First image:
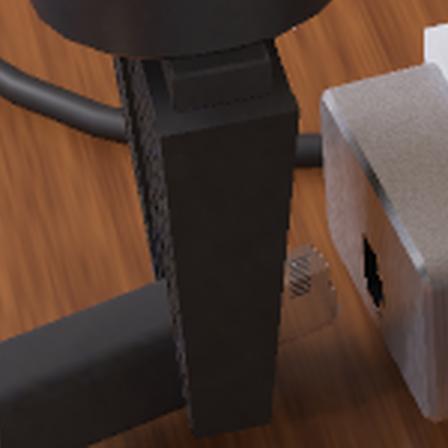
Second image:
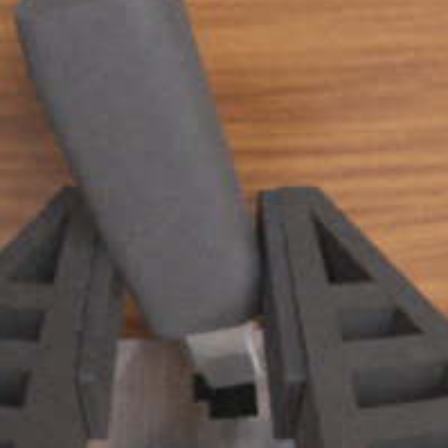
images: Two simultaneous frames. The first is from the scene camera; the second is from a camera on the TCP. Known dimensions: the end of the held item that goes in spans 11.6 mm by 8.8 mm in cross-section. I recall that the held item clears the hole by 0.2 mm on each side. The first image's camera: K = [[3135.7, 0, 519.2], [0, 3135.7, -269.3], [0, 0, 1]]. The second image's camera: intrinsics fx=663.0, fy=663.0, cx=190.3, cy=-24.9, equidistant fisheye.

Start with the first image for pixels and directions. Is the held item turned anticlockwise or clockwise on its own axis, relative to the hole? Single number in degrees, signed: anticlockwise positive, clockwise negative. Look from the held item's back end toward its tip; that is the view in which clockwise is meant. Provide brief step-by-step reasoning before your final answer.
Across its tip, its midline runs from x=320, y=255 to x=323, y=311
Matched to the hole, that would run from x=320, y=254 to x=324, y=311
So it's rolled about 1° clockwise
Answer: -1
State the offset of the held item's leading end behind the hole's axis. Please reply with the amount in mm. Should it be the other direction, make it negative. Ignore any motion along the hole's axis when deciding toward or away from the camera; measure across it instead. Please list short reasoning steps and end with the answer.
The first image: tip at x=322, y=283, hole at x=371, y=272
The second image: tip at x=233, y=351, hole at x=231, y=385
Let g be the gap along the axis, d the offset away from the first image's camera, and s the offset downward in the first image
s ≈ -0.3 mm
In the first image it looks 7.8 mm out along the axis: 0.98 g + 0.22 d = 7.8
In the second image it looks 0.8 mm across the axis (right is positive): 0.77 d - 0.64 s = 0.8
Solving: g = 7.8 mm, d = 0.8 mm
Answer: +0.8
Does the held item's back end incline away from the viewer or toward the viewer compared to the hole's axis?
toward
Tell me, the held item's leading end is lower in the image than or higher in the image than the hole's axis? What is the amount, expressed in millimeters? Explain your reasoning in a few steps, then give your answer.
Tip at x=322, y=283, hole at x=371, y=272
Gap along the axis ≈ 7.8 mm
Pushed straight in, it lands at x=369, y=270
Its miss has a component of 2.0 px toward the top of the picture
Scale that way ≈ 6.49 px/mm
Offset = 2.0 / 6.49 = 0.3 mm
Answer: higher, 0.3 mm
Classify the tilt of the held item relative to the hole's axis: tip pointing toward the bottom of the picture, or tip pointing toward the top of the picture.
up
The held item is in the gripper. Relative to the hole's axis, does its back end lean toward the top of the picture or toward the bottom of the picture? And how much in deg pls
down, 6°
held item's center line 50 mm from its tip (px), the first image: x=23, y=402
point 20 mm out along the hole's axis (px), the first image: x=248, y=306
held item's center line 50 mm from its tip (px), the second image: x=110, y=34
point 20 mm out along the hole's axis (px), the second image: x=220, y=296
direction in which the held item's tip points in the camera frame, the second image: [0.27, 0.90, 0.34]
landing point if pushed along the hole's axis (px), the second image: x=237, y=383
